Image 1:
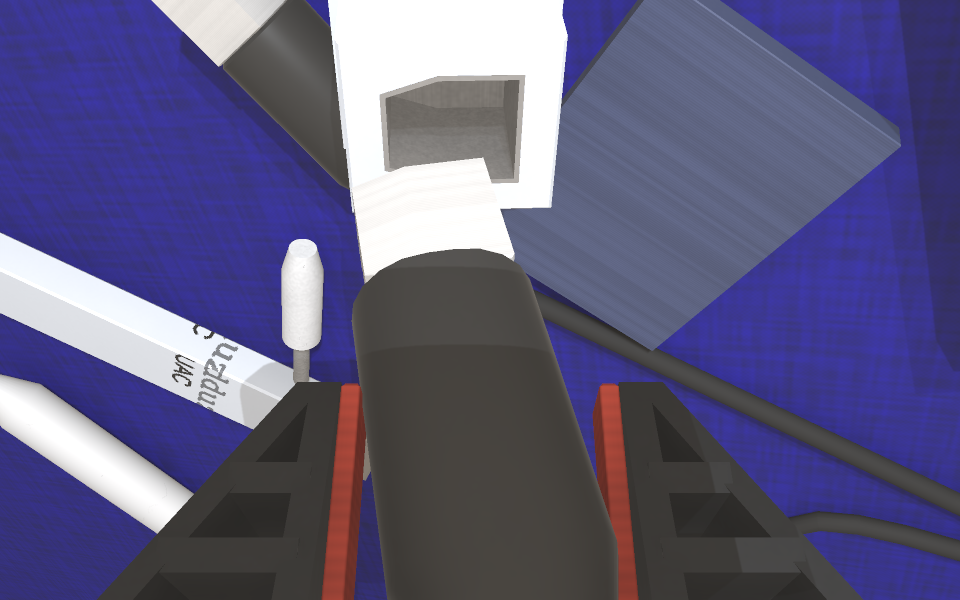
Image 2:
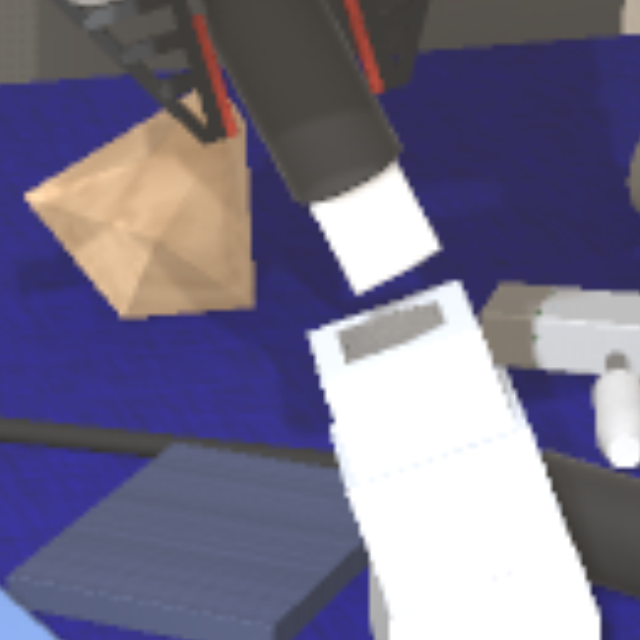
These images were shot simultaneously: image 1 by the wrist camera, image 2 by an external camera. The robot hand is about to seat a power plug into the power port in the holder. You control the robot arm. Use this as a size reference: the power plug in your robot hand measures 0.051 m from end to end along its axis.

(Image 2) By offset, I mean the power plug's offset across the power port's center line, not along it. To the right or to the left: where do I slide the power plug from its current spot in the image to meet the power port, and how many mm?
To the left, 4.0 mm
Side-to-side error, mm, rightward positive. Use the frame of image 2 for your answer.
4.0 mm
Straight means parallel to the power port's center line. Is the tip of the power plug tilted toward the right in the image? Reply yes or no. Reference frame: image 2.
yes
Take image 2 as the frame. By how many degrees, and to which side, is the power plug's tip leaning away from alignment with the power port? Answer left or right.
8 degrees, right
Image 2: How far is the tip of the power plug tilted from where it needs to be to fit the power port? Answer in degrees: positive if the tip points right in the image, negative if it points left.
+8°
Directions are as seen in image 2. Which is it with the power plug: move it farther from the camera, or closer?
Move it closer to the camera, 4.3 mm.
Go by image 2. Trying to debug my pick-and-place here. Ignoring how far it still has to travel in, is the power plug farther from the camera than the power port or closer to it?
Farther
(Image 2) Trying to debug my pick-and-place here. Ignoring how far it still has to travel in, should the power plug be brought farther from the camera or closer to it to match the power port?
Closer
